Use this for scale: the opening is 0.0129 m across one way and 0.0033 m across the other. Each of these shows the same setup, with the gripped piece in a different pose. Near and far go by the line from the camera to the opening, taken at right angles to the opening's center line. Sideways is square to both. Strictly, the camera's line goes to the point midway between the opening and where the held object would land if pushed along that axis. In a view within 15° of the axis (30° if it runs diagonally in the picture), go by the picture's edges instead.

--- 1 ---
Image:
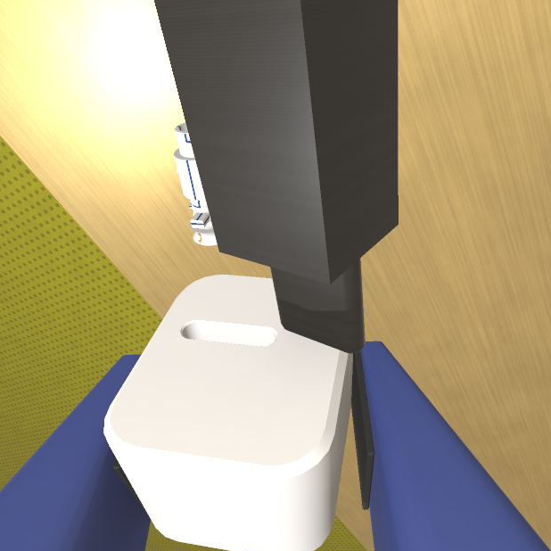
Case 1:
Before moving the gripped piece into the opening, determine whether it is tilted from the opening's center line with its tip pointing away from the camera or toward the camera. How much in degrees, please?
Toward, 6°
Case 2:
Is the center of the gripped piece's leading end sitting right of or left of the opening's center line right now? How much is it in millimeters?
Right, 11.8 mm
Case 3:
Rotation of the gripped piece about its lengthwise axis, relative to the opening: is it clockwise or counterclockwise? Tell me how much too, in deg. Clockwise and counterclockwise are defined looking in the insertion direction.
Clockwise, 25°
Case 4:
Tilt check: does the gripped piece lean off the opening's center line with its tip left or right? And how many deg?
Right, 4°
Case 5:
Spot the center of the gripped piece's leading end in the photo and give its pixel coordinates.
x=321, y=335
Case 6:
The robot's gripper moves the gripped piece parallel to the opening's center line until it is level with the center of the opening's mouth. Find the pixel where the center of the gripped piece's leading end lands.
x=321, y=345
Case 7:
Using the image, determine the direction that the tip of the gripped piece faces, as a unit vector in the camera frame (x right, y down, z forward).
[0.11, 0.79, 0.60]

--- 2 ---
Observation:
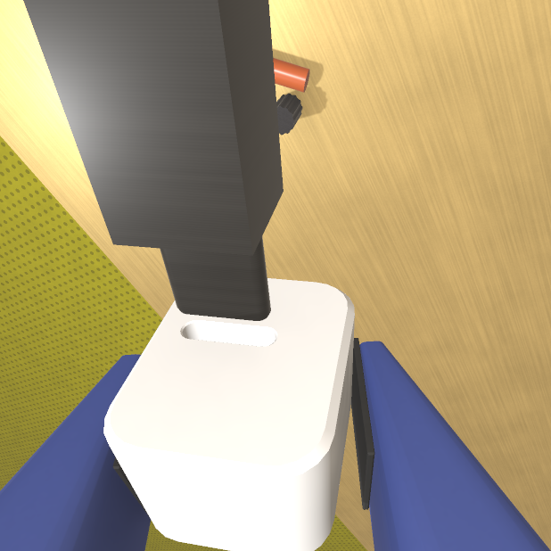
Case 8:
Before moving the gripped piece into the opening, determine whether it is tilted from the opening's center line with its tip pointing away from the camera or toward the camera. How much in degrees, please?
0°
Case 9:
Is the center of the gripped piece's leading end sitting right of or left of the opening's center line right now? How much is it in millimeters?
0.0 mm
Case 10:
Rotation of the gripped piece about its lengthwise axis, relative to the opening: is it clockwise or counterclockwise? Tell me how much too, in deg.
0°
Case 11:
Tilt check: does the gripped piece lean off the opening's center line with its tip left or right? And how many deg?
0°
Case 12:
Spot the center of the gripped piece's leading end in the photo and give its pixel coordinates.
x=224, y=310
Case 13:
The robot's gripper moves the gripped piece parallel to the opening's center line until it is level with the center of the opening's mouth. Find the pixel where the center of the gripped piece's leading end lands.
x=228, y=332
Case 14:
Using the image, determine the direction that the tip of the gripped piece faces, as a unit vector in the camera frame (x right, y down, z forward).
[0.03, 0.74, 0.67]

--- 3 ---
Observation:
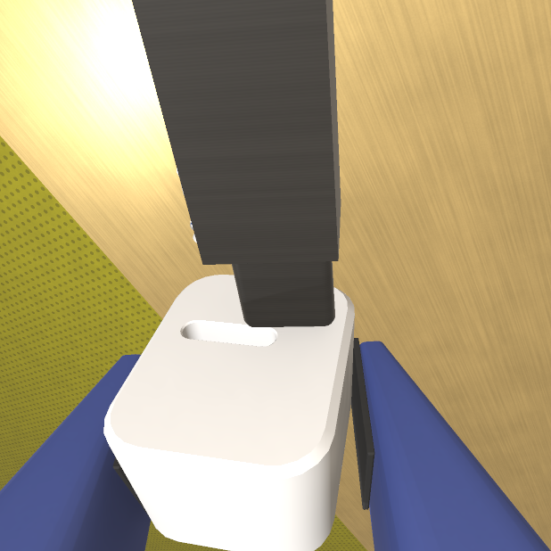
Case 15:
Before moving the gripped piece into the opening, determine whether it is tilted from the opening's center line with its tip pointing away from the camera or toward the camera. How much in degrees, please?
Toward, 2°
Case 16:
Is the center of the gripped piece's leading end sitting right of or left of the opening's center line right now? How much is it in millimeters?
Right, 8.3 mm
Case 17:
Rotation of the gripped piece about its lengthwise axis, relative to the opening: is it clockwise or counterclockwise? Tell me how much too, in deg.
Counterclockwise, 6°
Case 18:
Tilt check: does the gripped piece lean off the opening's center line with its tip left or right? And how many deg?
Right, 2°
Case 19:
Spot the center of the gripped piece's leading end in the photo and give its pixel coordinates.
x=289, y=320
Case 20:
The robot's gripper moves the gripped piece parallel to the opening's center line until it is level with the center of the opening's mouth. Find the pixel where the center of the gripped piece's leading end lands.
x=290, y=323
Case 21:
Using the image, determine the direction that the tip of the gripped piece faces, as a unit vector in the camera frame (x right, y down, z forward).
[0.08, 0.76, 0.64]

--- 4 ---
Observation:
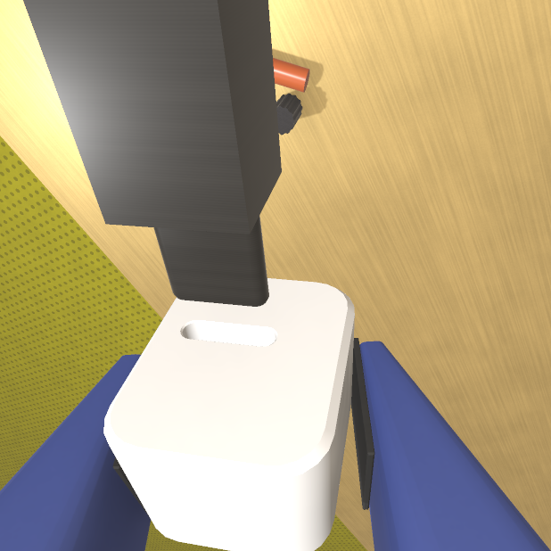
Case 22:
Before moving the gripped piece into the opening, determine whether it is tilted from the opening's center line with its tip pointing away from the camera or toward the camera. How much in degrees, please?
0°
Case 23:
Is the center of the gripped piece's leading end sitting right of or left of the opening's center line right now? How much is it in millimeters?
0.0 mm
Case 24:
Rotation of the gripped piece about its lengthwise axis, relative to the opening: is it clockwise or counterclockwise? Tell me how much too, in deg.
0°
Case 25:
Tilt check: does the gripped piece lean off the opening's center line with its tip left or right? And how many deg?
0°
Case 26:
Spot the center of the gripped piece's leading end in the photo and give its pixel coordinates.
x=221, y=296
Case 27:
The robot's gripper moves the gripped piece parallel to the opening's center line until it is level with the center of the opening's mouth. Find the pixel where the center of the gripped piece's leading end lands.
x=228, y=332
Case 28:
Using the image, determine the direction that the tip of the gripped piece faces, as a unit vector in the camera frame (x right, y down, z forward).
[0.03, 0.74, 0.67]

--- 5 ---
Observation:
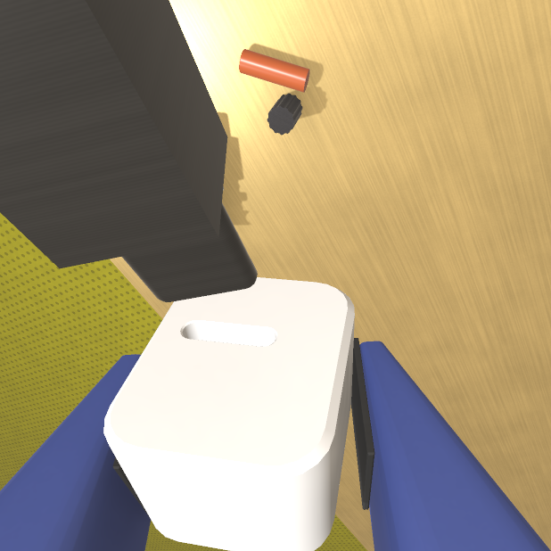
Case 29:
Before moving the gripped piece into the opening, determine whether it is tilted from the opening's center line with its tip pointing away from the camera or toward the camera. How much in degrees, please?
Away, 11°
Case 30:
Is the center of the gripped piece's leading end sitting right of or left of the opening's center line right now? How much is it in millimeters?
Left, 1.3 mm
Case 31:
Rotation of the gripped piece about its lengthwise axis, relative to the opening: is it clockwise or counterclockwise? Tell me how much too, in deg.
Counterclockwise, 11°
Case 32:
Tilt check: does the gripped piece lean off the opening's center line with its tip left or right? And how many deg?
Right, 15°
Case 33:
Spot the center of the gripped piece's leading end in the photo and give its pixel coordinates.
x=207, y=286
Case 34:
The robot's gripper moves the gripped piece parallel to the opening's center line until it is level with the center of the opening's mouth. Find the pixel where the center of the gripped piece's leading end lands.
x=221, y=346
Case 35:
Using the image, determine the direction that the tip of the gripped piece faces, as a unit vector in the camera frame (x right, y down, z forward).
[0.22, 0.53, 0.82]

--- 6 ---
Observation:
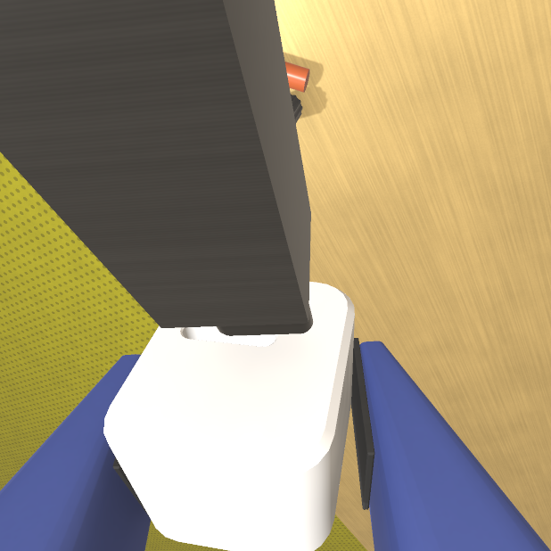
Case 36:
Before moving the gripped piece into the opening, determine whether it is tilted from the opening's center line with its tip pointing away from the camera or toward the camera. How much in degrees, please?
Away, 20°
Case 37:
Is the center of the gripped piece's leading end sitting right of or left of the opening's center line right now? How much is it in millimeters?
Right, 4.9 mm
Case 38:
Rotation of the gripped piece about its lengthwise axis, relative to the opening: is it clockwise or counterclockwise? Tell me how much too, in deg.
Counterclockwise, 8°
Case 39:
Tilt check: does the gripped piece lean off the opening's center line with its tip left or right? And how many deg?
Right, 9°
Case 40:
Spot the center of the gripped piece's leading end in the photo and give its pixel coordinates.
x=265, y=325
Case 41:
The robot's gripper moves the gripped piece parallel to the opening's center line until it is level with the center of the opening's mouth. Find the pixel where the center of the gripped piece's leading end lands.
x=267, y=337
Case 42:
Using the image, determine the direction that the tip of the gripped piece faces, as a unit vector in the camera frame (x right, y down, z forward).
[0.11, 0.45, 0.89]

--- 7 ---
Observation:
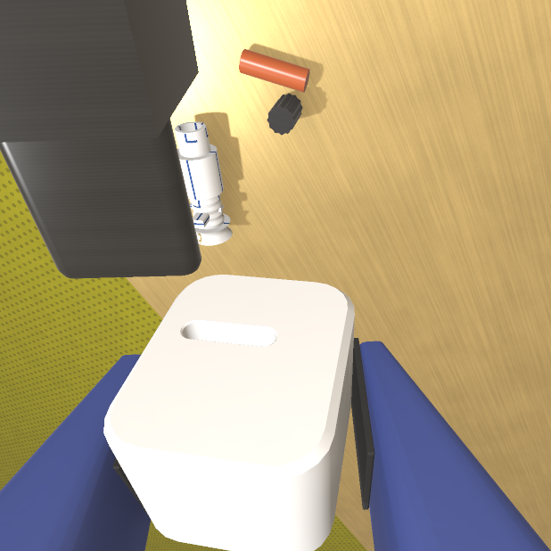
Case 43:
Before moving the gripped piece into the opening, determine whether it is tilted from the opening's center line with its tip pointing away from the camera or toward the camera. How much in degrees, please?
0°
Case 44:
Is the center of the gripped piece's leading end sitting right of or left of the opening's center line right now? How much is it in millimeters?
Left, 7.8 mm
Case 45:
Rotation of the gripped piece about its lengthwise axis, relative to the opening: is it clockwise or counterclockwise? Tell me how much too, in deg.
Counterclockwise, 10°
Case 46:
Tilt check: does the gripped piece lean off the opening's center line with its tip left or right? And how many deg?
0°
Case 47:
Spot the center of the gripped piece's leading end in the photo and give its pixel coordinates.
x=131, y=268
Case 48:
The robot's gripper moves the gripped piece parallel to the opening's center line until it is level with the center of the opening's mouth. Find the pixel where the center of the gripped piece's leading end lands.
x=180, y=406
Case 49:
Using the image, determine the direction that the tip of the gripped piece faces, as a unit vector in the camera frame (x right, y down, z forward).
[0.03, 0.74, 0.67]

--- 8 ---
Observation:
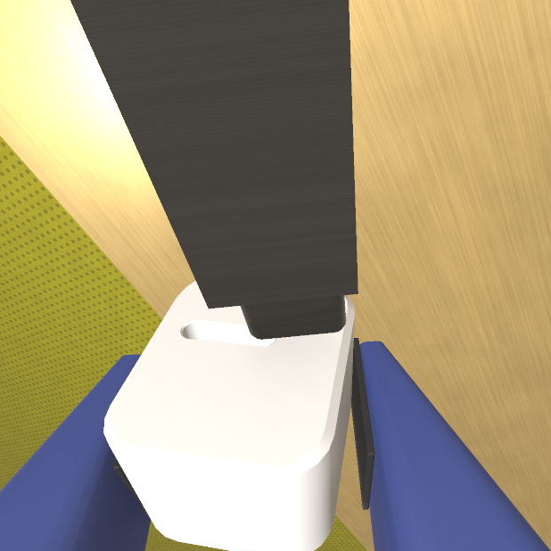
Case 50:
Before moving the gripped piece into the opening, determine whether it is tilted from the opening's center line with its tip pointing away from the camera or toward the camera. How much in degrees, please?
Away, 11°
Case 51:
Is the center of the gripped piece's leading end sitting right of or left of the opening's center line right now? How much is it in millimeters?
Right, 9.0 mm
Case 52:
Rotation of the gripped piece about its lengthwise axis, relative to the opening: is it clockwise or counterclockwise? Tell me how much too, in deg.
Counterclockwise, 12°
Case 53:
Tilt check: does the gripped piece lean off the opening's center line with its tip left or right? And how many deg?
Right, 6°
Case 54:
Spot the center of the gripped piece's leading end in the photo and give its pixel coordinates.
x=298, y=327
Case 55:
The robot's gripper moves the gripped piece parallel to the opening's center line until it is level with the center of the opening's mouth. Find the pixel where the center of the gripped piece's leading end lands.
x=298, y=339
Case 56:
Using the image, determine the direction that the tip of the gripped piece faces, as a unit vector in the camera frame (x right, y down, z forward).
[0.10, 0.59, 0.80]
